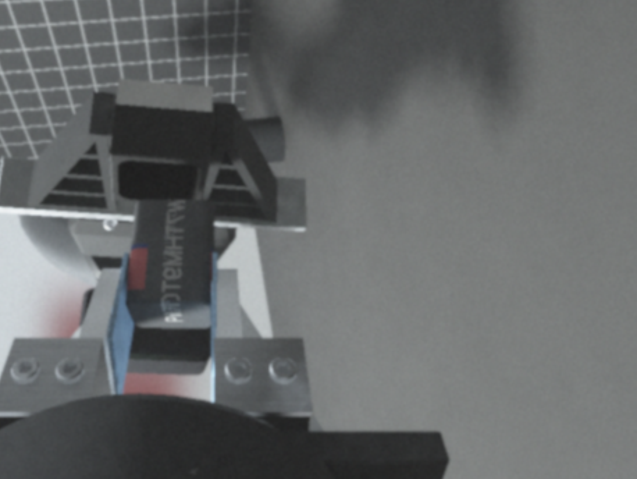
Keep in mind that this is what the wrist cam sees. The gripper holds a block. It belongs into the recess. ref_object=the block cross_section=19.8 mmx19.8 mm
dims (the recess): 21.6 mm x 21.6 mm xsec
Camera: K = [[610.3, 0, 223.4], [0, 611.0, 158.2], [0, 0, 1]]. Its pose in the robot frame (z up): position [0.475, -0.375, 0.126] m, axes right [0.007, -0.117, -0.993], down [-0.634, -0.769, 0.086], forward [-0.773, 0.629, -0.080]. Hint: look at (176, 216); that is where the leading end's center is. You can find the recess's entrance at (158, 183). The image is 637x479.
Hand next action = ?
Roll the block 7.6° clockwise, as seen from its back end. Move the block 5 mm left. Then push it straight in.
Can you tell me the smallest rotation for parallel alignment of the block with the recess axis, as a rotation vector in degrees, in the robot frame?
[1, 0, 0]
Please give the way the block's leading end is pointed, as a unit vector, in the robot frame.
[0.14, 0.98, -0.13]
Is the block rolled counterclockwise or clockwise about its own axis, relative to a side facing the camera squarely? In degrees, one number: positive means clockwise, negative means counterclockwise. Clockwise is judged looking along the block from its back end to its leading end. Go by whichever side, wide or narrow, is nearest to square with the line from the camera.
-5.3
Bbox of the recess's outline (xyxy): [117, 159, 203, 204]
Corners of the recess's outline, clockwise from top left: (117, 159), (203, 165), (195, 204), (118, 198)
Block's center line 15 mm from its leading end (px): (173, 271)
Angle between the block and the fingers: 25.4°
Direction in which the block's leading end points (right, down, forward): [0.02, -0.85, 0.52]
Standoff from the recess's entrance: 9 mm
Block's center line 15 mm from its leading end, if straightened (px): (173, 271)
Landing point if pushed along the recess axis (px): (178, 184)
